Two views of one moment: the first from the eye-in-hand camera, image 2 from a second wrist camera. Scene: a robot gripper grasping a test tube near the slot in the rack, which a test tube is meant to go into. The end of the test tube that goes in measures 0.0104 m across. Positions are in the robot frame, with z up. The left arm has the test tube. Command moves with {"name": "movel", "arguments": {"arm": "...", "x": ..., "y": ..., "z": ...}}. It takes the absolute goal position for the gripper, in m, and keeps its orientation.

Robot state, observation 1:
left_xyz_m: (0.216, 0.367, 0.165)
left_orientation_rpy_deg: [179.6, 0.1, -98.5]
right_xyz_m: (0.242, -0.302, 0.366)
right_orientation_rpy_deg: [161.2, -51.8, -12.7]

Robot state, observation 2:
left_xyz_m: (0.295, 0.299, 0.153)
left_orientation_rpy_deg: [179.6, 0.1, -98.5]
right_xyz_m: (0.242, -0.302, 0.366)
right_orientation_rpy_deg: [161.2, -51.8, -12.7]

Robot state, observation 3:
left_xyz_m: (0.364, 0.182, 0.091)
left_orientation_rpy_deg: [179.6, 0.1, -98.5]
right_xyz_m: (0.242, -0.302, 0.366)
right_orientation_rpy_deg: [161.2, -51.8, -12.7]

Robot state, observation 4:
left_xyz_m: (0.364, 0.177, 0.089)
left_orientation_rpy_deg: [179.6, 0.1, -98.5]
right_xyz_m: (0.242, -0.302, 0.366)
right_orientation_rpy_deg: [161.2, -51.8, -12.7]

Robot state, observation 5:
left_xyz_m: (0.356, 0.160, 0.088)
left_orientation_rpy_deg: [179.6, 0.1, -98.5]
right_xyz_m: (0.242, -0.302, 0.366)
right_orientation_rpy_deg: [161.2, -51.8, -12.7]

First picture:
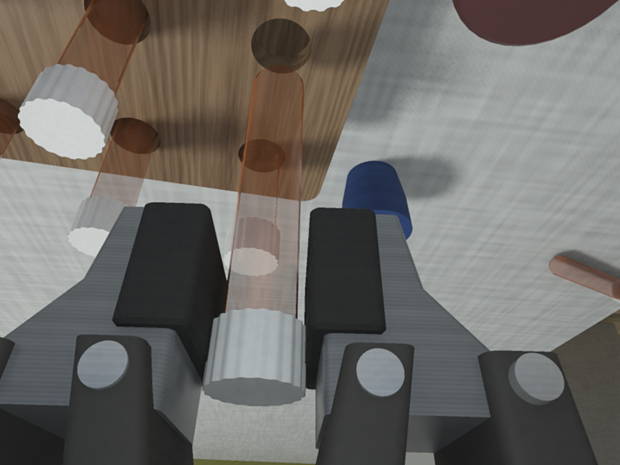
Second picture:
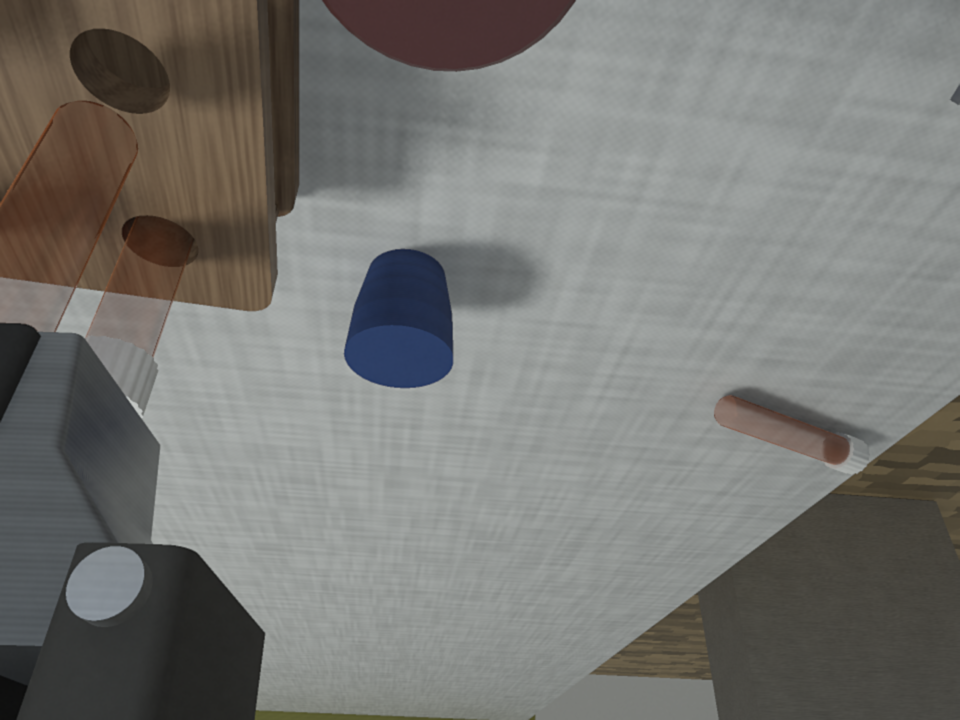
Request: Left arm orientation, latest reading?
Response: [179.6, 0.1, -98.5]
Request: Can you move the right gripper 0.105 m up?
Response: {"name": "movel", "arguments": {"arm": "right", "x": 0.242, "y": -0.302, "z": 0.471}}
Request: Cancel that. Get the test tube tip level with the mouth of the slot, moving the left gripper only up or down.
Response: {"name": "movel", "arguments": {"arm": "left", "x": 0.356, "y": 0.160, "z": 0.077}}
